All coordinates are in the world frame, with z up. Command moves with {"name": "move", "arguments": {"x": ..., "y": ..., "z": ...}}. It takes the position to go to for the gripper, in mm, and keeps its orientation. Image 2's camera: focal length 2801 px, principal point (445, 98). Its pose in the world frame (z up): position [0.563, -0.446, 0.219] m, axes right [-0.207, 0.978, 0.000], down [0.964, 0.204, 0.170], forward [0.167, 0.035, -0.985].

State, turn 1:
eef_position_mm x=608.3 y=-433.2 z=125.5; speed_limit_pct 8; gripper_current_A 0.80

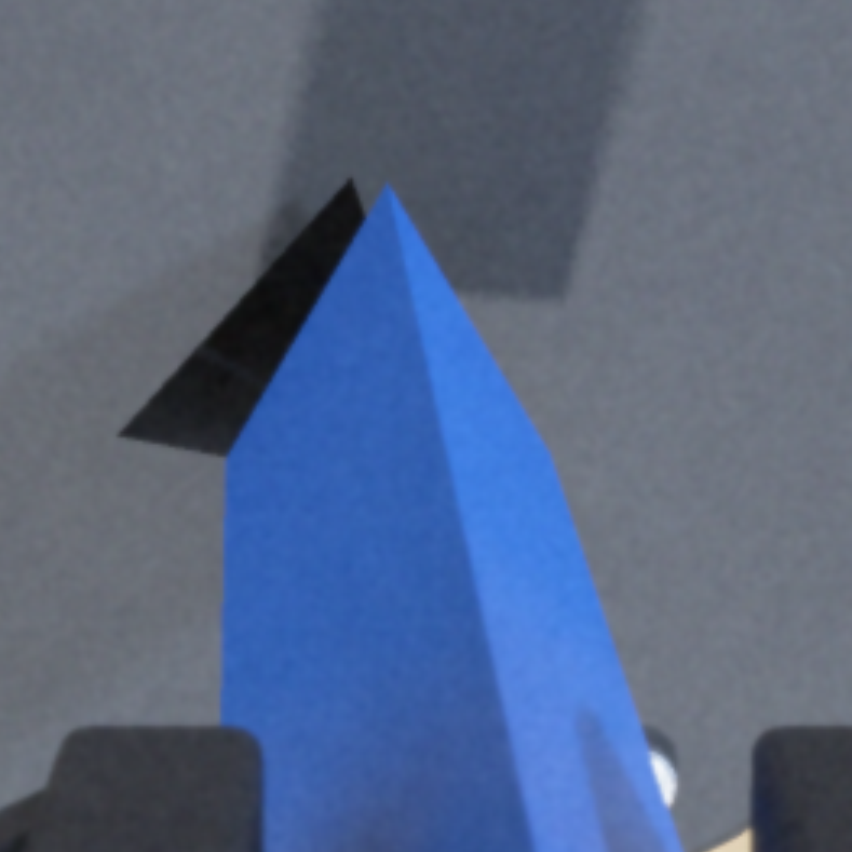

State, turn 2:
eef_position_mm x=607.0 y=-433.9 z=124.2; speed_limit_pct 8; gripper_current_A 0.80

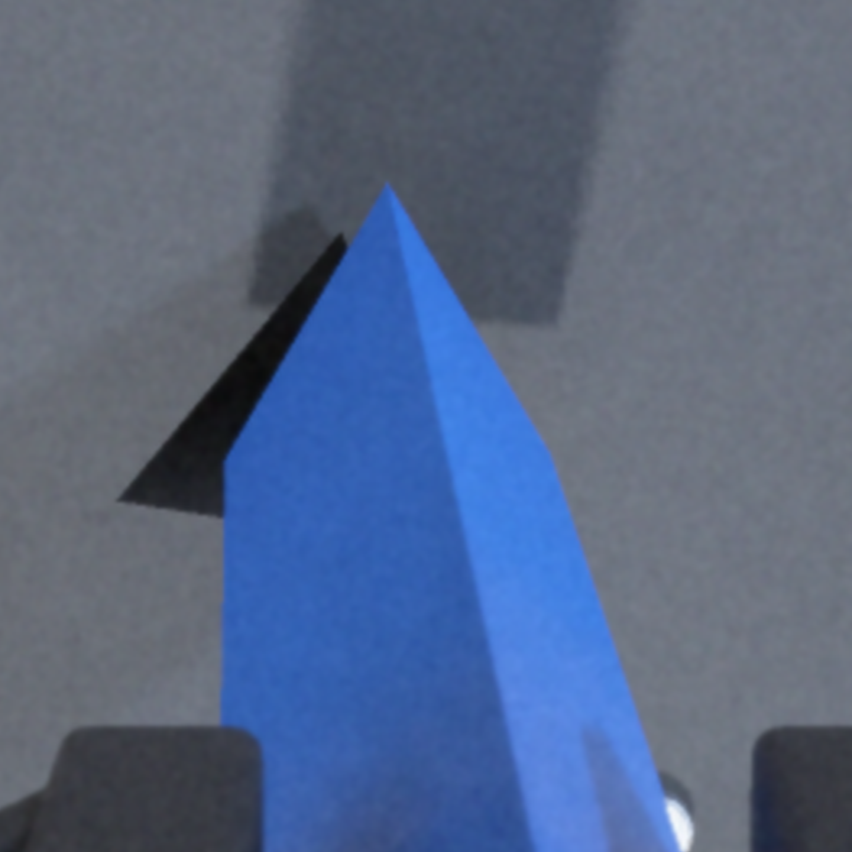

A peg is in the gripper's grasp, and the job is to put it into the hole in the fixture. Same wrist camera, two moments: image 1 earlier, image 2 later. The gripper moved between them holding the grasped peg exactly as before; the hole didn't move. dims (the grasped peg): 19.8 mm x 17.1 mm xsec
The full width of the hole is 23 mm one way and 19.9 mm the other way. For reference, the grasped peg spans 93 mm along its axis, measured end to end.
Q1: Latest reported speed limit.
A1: 8%
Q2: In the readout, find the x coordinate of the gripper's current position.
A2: 607.0 mm
